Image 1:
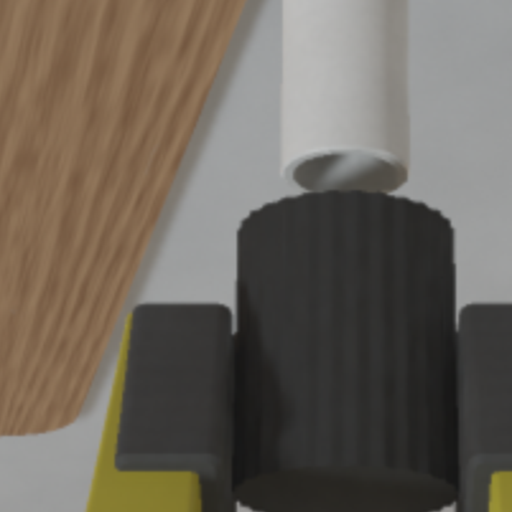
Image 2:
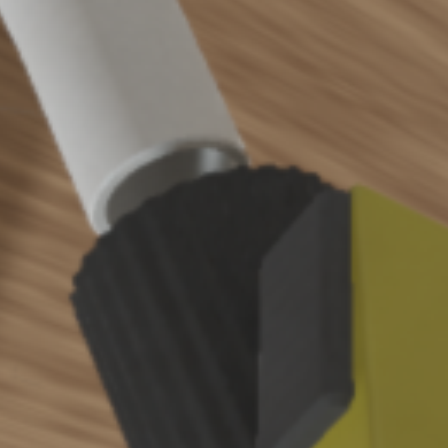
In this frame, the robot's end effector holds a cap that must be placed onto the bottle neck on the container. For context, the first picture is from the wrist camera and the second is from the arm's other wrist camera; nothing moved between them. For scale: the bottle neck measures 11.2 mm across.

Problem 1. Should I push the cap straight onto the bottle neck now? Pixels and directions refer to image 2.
Yes. It's lined up and straight, so push it straight on.
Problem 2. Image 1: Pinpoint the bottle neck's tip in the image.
[345, 175]
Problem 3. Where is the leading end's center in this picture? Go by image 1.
[346, 233]
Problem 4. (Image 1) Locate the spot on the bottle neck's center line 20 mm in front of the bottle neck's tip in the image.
[345, 396]
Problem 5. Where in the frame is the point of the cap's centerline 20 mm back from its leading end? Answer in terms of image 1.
[345, 458]
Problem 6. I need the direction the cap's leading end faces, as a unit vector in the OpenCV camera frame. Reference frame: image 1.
[0.00, -0.93, 0.37]
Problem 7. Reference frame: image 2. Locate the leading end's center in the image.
[207, 256]
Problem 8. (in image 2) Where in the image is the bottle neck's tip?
[171, 194]
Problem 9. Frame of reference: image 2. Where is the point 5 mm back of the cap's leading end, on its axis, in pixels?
[234, 318]
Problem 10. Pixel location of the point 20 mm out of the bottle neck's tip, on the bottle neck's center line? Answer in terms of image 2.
[281, 446]
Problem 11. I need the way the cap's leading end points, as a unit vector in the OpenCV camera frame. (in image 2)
[-0.36, -0.79, 0.50]
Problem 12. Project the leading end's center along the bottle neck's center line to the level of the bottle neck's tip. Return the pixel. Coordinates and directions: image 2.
[180, 194]
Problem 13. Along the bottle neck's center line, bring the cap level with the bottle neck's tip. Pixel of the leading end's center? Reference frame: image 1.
[346, 178]
